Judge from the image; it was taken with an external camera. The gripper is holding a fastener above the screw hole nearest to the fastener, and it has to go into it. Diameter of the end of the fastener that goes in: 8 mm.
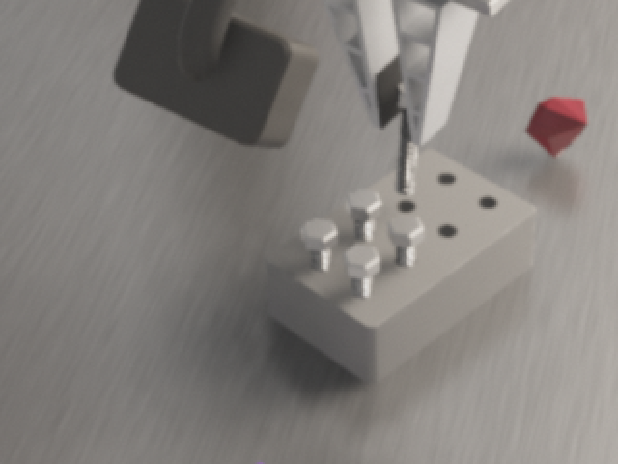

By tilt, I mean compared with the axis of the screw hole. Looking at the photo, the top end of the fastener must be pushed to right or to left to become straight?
left

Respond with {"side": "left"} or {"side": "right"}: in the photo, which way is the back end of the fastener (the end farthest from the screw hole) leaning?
{"side": "right"}

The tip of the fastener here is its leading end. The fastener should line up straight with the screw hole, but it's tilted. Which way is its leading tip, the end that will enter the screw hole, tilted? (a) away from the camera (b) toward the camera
b
